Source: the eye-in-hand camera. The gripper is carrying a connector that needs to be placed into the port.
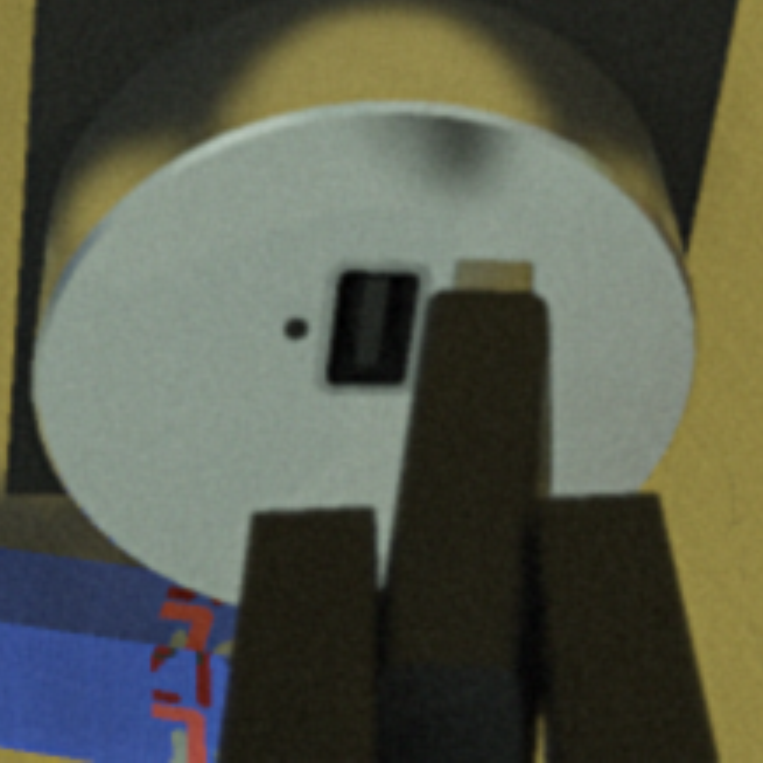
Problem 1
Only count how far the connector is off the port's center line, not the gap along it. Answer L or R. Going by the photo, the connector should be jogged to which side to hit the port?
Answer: L

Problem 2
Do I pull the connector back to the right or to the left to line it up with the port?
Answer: left

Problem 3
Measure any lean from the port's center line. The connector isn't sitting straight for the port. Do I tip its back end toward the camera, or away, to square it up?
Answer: Away

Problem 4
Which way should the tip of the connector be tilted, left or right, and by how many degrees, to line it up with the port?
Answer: Left, 9 degrees

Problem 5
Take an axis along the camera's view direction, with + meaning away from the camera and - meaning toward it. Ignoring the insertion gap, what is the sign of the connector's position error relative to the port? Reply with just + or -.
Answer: -

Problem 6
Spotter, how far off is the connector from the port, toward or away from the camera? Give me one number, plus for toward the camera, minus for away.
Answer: +8.8 mm

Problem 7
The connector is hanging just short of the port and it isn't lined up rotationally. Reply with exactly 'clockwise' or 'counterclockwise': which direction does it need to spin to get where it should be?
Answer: clockwise

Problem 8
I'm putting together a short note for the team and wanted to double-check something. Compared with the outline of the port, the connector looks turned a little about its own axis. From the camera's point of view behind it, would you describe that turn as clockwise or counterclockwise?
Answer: Counterclockwise

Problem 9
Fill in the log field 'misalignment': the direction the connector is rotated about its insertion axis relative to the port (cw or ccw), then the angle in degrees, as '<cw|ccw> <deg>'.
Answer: ccw 9
